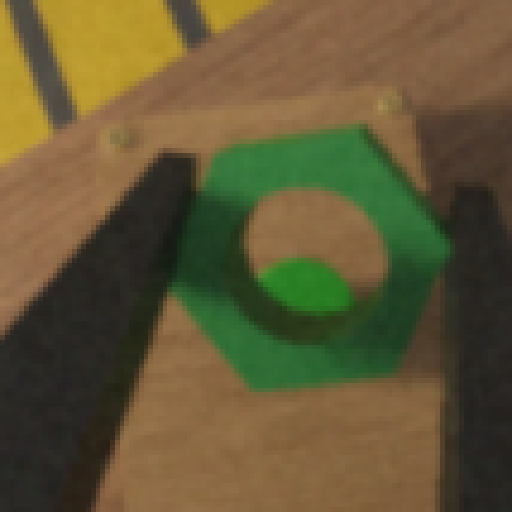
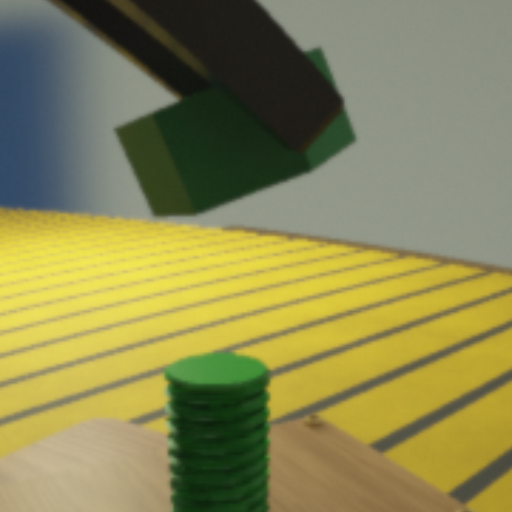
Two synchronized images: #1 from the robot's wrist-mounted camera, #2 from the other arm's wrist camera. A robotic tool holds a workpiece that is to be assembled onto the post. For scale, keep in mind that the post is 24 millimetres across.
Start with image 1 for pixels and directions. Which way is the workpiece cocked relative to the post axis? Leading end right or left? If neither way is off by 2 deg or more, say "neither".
right

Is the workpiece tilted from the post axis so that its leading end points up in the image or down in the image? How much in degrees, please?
21 deg up

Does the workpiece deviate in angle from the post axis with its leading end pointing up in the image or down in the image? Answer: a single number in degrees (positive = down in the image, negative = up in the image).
-21

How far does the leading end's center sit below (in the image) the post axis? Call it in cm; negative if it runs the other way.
-0.7

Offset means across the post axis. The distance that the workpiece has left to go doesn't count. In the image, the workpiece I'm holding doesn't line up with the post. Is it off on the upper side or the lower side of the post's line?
upper
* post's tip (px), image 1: [300, 311]
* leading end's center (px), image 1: [318, 242]
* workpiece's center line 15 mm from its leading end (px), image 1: [308, 260]
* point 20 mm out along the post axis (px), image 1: [294, 300]
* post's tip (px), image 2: [216, 367]
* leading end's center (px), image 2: [254, 178]
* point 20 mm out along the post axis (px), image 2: [214, 277]
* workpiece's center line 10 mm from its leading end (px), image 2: [235, 133]
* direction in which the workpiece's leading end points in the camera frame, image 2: [0.39, 0.83, 0.40]
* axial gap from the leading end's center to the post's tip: 4.1 cm
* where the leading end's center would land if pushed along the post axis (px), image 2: [256, 370]
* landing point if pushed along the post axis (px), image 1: [325, 276]

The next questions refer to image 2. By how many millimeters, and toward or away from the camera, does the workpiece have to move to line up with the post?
2 mm away from the camera.
